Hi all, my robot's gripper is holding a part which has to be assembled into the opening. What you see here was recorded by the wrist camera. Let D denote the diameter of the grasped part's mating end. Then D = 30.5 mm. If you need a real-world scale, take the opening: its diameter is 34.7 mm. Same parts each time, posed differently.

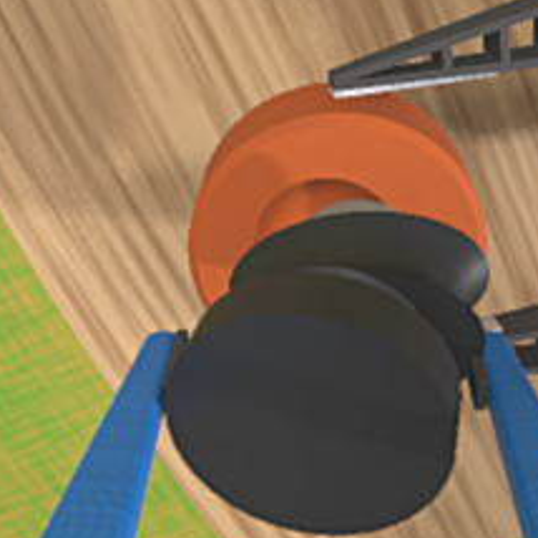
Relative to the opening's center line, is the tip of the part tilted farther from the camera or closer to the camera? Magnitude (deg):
closer, 1°
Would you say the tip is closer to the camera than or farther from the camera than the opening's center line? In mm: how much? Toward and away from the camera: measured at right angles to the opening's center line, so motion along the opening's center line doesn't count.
closer, 3 mm
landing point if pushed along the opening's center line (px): [360, 232]
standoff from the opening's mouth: 12 mm

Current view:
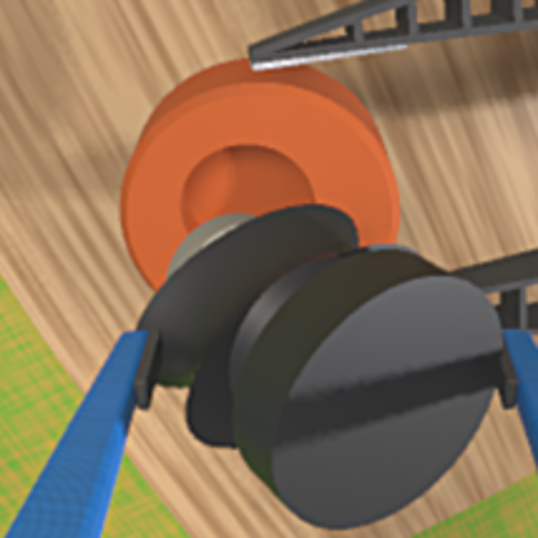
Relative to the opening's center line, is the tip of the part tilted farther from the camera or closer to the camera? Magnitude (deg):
farther, 6°
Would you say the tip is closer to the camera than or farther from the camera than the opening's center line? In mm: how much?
farther, 2 mm
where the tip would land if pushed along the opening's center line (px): [230, 211]
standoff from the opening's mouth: 33 mm

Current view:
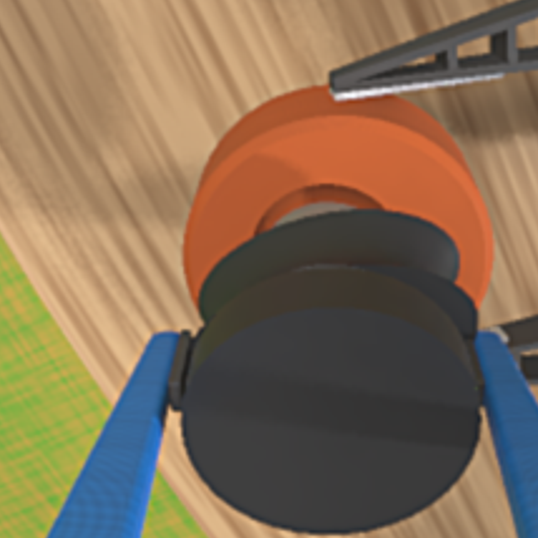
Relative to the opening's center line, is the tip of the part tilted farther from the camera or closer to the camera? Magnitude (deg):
0°
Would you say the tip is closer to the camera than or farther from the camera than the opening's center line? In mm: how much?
0 mm
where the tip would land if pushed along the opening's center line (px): [326, 253]
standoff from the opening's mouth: 4 mm
